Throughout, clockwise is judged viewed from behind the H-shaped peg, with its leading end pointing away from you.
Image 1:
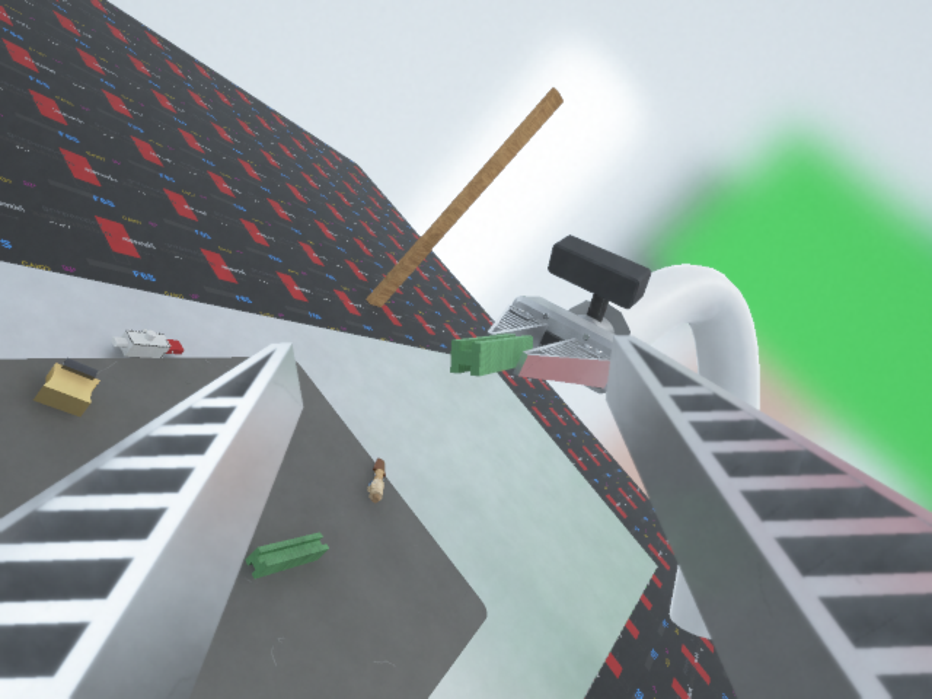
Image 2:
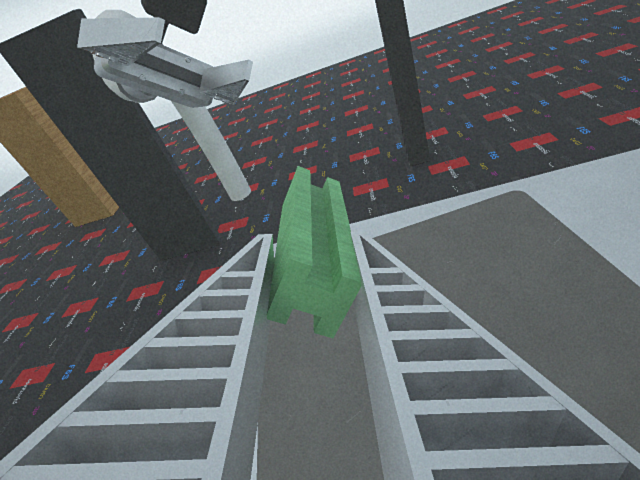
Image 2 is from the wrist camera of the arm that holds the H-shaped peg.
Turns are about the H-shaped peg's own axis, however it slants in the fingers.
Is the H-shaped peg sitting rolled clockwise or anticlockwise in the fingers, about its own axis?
clockwise
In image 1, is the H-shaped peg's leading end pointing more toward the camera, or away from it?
toward
